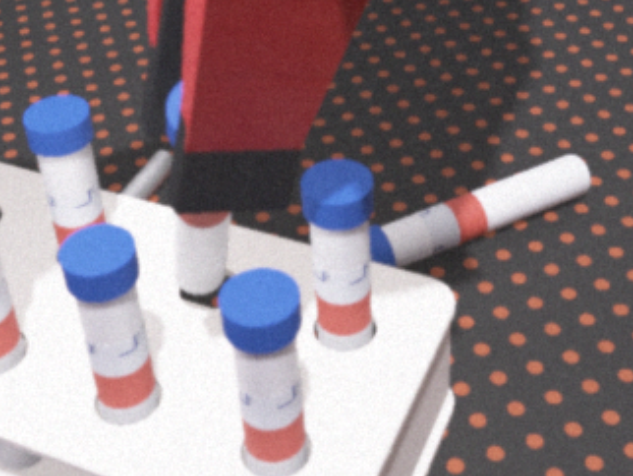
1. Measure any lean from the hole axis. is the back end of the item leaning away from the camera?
no
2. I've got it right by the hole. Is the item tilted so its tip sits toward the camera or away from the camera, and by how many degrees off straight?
Tip away from the camera, 25°
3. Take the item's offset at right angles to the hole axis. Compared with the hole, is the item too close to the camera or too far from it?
Too far
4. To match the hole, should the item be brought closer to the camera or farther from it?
Closer
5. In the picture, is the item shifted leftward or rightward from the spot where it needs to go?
It's shifted leftward.
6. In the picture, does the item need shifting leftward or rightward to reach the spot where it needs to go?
It needs shifting rightward.
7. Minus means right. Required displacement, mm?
-1.6 mm
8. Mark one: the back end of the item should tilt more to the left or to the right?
left
